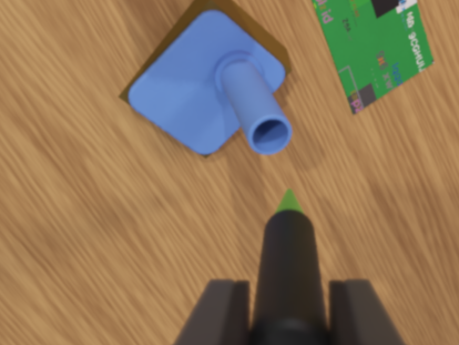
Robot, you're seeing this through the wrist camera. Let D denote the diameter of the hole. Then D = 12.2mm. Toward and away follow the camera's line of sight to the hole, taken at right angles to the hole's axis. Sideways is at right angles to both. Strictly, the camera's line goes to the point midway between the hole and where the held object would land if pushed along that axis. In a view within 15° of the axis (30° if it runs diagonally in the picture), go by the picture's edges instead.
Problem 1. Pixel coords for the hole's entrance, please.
[270, 135]

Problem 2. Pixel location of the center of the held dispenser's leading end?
[289, 191]

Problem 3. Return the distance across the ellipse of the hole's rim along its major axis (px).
38 px

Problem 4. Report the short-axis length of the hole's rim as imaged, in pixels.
31 px

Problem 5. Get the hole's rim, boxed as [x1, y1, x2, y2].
[252, 119, 288, 151]

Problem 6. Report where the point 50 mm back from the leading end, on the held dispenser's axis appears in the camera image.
[289, 238]

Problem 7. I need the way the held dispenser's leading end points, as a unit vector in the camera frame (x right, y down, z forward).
[0.00, 0.00, 1.00]

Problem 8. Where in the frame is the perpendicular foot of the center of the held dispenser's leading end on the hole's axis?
[272, 140]

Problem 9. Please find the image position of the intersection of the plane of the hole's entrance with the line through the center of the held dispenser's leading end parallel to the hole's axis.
[286, 187]

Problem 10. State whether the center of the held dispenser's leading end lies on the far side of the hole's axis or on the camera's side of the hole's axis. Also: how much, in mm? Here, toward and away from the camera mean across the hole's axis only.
Far side, 21.8 mm

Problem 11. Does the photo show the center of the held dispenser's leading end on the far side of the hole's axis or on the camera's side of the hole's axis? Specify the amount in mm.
Far side, 21.8 mm

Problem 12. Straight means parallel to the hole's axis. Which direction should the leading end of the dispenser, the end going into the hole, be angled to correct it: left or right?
left

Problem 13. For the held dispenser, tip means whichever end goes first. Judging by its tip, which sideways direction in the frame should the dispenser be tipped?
Left

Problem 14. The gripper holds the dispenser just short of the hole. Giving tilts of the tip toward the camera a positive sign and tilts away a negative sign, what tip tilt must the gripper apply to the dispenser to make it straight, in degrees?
+28°

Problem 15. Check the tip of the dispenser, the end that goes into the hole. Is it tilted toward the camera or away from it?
Away from it
